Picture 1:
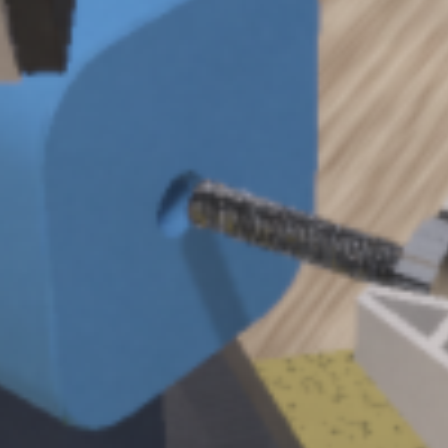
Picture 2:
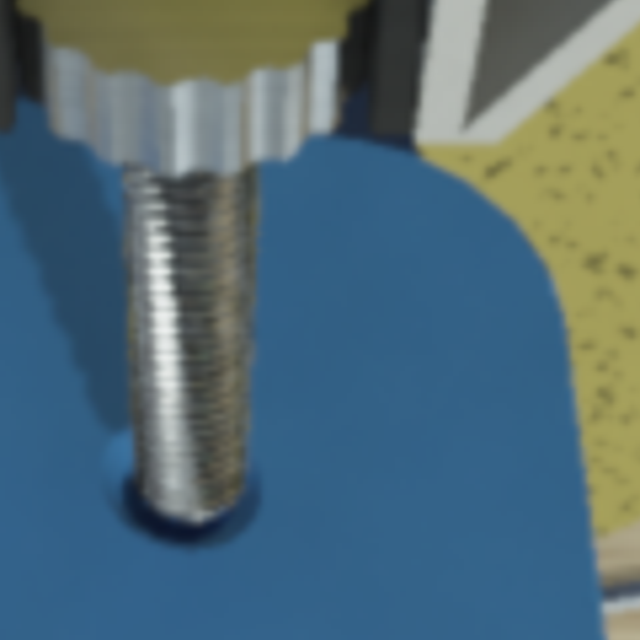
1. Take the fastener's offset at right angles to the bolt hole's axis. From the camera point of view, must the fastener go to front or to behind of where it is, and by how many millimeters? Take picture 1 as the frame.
To behind, 1.1 mm
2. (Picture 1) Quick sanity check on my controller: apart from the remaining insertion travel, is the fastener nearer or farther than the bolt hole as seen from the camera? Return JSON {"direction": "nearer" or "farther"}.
{"direction": "nearer"}
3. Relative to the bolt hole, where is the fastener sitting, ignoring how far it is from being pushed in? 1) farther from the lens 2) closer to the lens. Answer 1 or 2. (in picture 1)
2
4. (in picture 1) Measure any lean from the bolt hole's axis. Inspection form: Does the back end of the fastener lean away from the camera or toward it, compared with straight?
The back end leans 7° away from the camera.
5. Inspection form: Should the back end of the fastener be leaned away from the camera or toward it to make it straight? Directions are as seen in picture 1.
The back end should be leaned 7° toward the camera.
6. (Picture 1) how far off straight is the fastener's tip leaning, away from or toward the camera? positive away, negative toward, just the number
-7°
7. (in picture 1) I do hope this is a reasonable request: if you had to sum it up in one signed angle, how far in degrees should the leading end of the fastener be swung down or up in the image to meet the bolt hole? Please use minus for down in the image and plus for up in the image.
+7°
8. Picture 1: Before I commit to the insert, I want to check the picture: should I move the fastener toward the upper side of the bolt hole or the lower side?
Move it toward the lower side in the picture.
